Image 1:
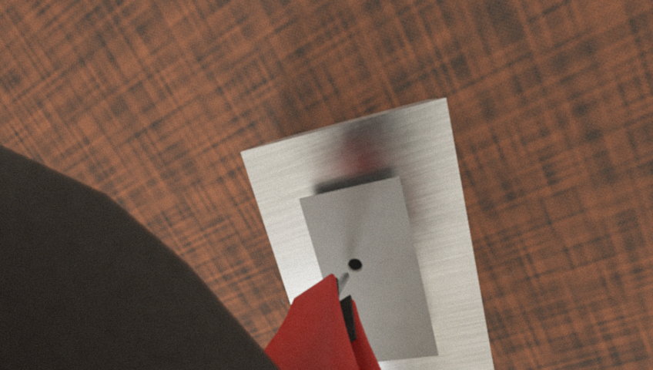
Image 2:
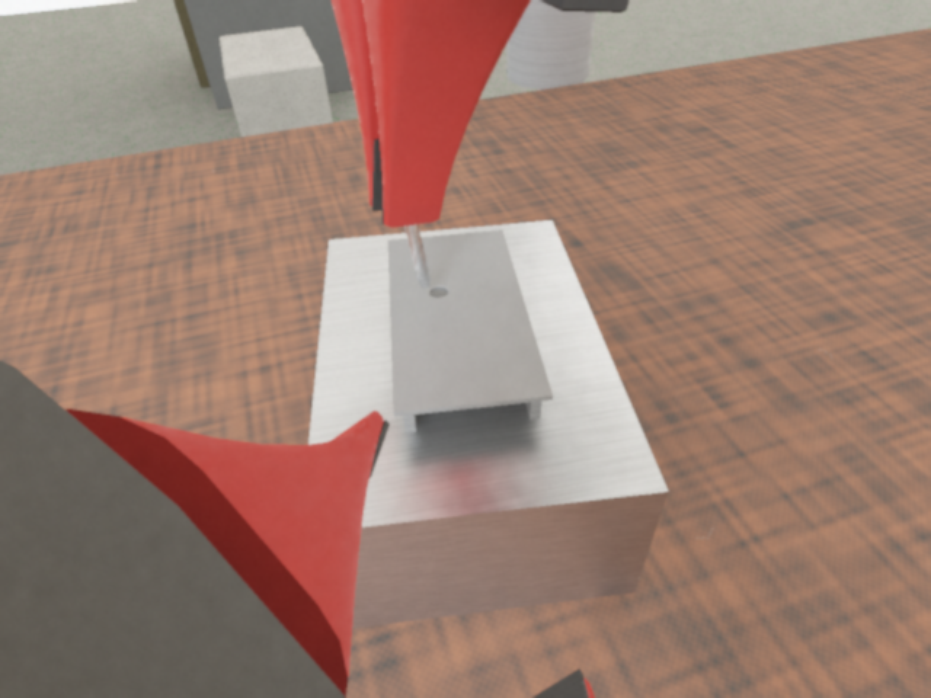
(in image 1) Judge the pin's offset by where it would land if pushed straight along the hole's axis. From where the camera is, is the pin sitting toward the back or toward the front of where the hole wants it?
back
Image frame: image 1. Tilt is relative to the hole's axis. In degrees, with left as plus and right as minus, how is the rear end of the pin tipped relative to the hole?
+10°
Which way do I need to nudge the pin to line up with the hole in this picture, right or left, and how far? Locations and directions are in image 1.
Right, 3.0 mm
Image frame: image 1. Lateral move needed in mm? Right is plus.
3.0 mm
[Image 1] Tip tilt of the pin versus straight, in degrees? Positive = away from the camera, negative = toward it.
+6°
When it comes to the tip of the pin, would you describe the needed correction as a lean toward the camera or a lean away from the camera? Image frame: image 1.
Toward
